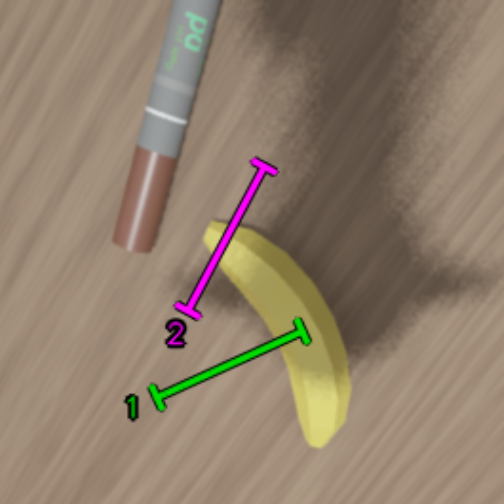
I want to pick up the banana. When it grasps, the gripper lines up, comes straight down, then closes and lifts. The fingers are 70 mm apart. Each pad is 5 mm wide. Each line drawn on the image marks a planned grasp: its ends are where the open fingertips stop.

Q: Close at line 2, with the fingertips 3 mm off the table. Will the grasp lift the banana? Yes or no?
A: Yes
